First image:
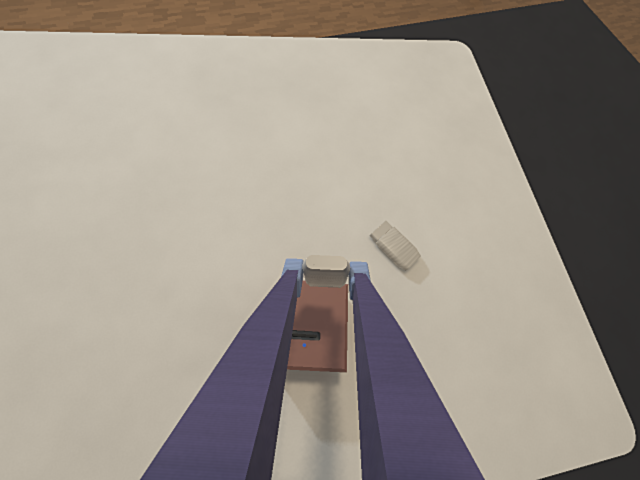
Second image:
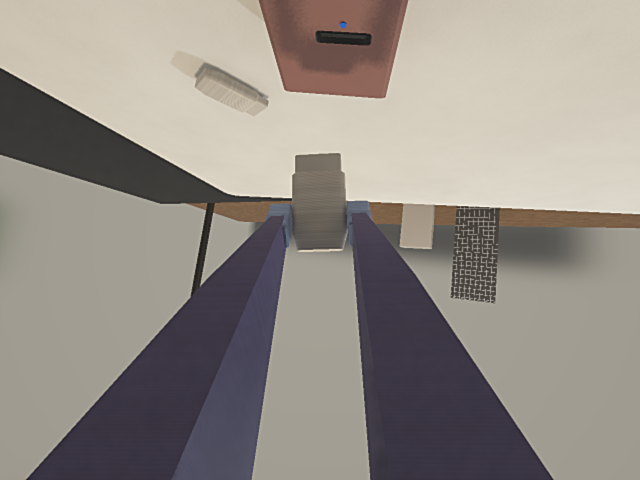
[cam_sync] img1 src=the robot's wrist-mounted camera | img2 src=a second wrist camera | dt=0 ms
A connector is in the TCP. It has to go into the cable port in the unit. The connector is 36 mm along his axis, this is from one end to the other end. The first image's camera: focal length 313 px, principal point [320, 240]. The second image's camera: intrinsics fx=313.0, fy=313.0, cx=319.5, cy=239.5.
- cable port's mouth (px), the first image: [304, 335]
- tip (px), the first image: [325, 282]
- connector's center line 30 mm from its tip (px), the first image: [326, 266]
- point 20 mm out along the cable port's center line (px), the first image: [308, 332]
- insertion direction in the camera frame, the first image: [-0.14, 0.35, 0.93]
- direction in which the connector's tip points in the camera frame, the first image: [0.01, 0.35, 0.94]
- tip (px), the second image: [318, 156]
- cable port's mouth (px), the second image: [343, 38]
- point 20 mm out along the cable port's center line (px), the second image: [335, 96]
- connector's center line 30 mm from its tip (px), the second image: [319, 233]
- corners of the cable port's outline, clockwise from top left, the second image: [314, 30], [372, 33], [371, 46], [315, 42]
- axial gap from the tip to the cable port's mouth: 0.029 m
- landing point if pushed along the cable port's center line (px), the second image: [327, 85]
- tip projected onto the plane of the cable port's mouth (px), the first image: [317, 293]

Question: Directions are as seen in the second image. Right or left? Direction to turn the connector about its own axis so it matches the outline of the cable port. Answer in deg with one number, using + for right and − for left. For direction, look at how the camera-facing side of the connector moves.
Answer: 0.0

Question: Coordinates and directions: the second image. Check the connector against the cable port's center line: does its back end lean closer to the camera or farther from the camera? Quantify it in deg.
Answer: closer, 1.5°

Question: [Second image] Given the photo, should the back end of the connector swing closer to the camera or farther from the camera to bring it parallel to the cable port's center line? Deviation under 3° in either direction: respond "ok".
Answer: ok

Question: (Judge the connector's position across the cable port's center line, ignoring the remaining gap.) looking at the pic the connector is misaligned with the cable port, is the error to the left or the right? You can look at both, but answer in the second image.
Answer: to the left

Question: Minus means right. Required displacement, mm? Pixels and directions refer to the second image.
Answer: -3 mm

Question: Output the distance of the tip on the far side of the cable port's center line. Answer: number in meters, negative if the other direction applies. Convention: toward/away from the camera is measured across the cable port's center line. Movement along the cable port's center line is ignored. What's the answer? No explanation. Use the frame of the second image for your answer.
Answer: 0.025

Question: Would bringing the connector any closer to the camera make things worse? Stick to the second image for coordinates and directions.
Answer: No

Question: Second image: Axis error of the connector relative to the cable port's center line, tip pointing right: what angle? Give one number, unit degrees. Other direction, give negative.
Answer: -8.4
